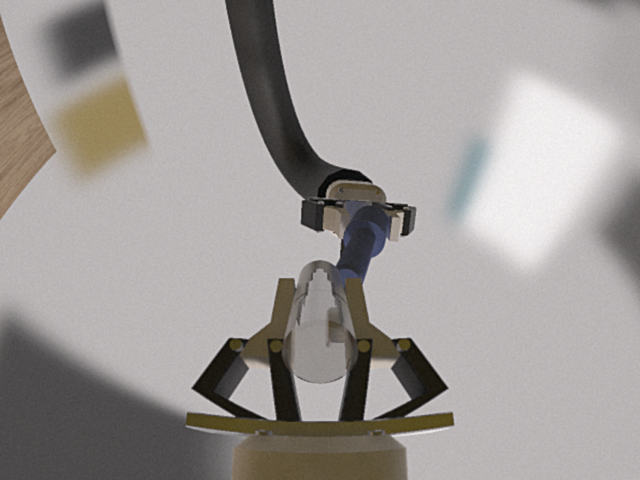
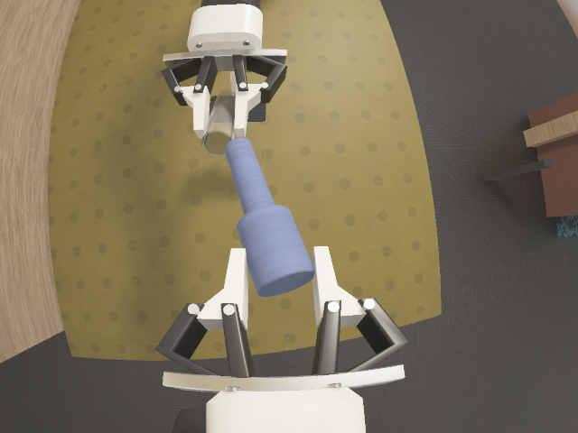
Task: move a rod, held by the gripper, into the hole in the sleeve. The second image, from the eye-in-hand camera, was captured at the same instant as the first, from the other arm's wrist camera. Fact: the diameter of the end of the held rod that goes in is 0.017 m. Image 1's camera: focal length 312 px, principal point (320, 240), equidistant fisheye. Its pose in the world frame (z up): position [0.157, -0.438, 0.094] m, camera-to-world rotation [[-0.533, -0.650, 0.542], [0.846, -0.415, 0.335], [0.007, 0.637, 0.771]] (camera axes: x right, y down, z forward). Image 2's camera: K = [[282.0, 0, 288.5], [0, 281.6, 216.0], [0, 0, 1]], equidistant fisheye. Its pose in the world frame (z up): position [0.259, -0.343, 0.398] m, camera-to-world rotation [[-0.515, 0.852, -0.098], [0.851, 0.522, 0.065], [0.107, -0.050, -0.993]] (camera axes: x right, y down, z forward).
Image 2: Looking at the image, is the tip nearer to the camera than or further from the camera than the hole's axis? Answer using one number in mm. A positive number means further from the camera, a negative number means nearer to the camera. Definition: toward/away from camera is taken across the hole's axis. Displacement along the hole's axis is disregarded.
-4.0
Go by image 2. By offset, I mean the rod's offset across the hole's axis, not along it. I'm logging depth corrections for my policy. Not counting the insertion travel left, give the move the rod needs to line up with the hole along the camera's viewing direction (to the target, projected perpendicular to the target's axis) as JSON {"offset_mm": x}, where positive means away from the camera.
{"offset_mm": 4.0}
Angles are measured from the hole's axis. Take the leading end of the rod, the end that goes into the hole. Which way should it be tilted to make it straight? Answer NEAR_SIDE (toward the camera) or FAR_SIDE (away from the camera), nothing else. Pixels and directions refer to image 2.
FAR_SIDE
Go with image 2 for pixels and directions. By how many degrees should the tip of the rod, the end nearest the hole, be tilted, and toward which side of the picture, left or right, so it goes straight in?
19° to the right
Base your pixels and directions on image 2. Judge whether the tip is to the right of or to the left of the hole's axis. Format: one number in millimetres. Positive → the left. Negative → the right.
-12.9
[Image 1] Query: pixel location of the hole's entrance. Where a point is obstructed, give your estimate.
(319, 280)
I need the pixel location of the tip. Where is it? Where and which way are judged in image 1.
(346, 280)
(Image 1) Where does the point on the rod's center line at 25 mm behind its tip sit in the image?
(355, 259)
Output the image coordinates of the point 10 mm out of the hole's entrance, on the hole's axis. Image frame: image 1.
(319, 275)
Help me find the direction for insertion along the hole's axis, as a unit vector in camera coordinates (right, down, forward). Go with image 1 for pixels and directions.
[0.00, 0.16, -0.99]
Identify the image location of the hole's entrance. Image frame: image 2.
(217, 144)
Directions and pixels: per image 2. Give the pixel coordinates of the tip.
(237, 145)
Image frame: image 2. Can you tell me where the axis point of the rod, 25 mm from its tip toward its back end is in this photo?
(247, 174)
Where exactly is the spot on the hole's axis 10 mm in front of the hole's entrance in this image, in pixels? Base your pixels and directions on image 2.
(215, 152)
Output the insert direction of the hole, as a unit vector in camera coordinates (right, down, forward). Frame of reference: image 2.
[-0.08, -0.72, 0.69]
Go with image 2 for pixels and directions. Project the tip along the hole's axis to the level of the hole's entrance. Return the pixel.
(237, 142)
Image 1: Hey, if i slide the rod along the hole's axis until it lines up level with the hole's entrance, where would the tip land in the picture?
(347, 282)
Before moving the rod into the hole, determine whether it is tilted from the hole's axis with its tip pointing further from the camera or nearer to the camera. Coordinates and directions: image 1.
further
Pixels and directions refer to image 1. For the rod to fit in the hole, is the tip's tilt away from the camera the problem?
Yes
